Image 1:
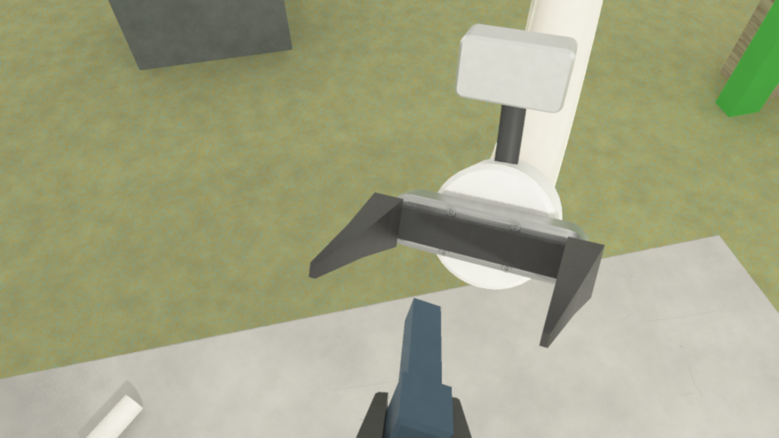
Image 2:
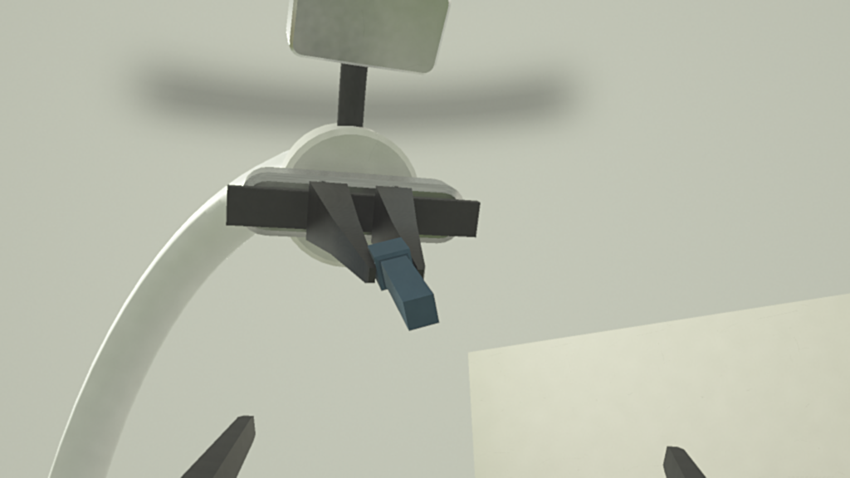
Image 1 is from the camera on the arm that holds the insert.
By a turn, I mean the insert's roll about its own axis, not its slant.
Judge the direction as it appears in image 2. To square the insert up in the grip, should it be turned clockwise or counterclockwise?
Clockwise

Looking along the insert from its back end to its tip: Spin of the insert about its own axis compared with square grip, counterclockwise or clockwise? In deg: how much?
Clockwise, 17 degrees
